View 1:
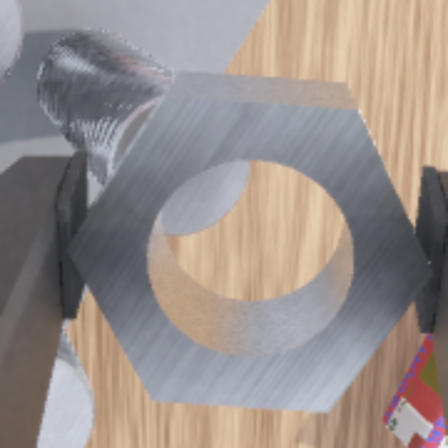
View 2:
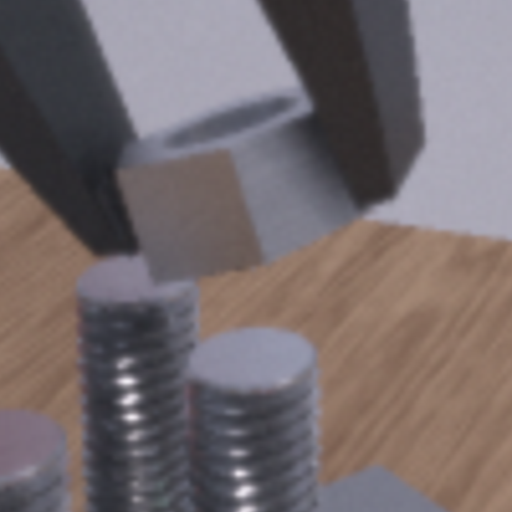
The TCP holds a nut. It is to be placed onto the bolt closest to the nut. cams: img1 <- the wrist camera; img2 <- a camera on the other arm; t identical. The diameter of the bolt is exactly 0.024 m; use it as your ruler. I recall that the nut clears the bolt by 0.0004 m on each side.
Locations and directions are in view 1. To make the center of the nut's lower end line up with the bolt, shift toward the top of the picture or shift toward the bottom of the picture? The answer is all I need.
up
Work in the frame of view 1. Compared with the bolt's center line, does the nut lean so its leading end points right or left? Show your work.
Leading end at (252, 215)
20 mm back along its center line: (250, 260)
If it were straight, that would be at (303, 261)
The difference has a component of 50.4 px left
At about 7.91 px/mm, that's 50.4 / 7.91 = 6.4 mm
Its back end leans asin(6.4 / 20) = 19° that way, so its leading end points right
Final answer: right
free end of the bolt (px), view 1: (181, 166)
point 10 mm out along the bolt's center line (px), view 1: (199, 182)
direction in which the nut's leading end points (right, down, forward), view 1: [-0.01, -0.37, 0.93]
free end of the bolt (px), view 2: (251, 355)
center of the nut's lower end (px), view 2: (265, 232)
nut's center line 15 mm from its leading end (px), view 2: (239, 151)
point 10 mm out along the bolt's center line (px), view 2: (250, 303)
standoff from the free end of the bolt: 24.2 mm
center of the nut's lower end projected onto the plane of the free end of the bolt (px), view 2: (267, 361)
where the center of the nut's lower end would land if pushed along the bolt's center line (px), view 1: (204, 172)
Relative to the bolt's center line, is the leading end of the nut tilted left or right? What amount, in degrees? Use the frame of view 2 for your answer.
16 degrees right
